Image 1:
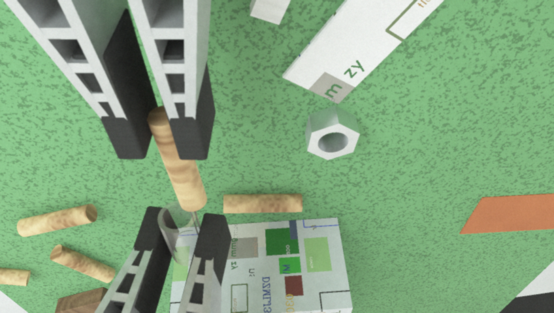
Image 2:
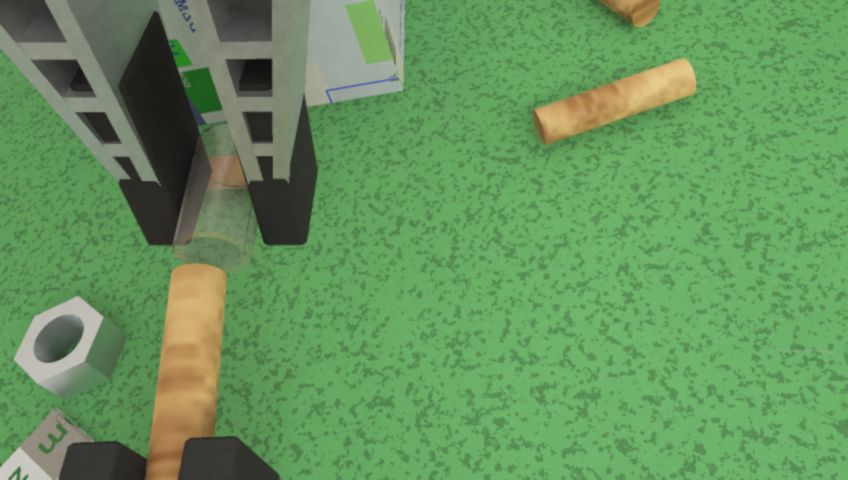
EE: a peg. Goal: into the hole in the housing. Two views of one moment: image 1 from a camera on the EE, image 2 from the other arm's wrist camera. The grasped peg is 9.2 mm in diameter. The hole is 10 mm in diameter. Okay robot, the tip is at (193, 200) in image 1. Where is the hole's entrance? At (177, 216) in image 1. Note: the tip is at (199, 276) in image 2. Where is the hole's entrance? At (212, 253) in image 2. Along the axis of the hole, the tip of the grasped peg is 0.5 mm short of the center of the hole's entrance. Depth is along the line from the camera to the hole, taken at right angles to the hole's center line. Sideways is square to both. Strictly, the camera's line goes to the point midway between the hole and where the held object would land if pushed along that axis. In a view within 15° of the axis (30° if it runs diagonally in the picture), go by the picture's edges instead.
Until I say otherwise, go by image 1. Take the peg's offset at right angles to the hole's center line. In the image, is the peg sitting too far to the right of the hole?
Yes

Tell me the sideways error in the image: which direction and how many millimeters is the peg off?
Right, 6.7 mm

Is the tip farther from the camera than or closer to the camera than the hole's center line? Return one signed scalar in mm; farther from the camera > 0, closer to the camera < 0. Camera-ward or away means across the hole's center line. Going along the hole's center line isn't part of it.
3.5

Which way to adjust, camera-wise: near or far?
Near.

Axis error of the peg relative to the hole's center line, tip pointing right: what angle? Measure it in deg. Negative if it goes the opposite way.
1.8

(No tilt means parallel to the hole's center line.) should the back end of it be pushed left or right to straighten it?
right

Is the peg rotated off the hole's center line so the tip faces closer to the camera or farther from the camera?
closer

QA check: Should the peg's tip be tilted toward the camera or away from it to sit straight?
The tip should be tilted 4.5° away from the camera.
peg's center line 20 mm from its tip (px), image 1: (179, 160)
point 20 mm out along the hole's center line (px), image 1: (163, 179)
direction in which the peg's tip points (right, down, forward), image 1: [0.09, 0.70, 0.71]
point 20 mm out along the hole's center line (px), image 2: (191, 365)
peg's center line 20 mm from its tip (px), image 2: (187, 387)
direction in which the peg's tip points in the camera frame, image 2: [-0.08, -0.86, 0.51]
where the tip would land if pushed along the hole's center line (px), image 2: (200, 273)
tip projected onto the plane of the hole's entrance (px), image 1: (193, 201)
